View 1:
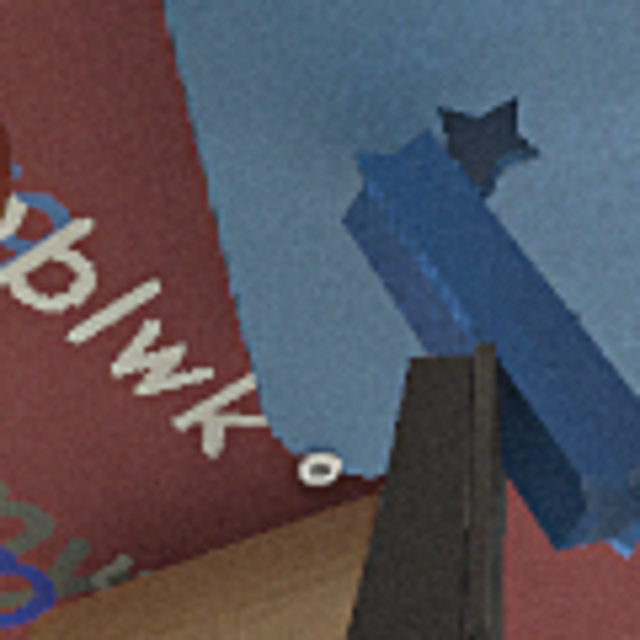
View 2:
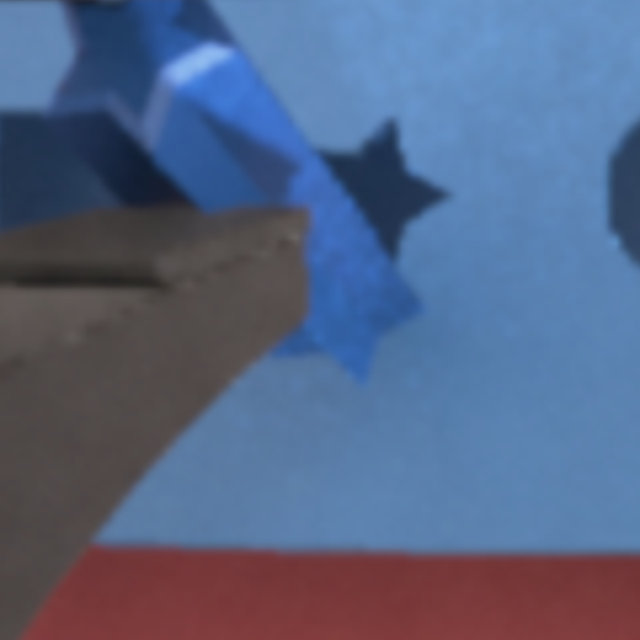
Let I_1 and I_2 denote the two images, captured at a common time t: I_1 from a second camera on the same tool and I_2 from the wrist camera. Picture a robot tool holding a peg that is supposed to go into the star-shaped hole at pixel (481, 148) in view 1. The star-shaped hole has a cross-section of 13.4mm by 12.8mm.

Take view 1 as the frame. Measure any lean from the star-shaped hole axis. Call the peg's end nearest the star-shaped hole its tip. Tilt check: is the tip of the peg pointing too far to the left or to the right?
left

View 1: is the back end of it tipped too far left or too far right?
right

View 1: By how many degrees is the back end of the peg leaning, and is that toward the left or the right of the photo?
14°, toward the right.

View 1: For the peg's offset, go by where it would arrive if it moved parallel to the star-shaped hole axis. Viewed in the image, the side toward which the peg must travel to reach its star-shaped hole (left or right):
Right
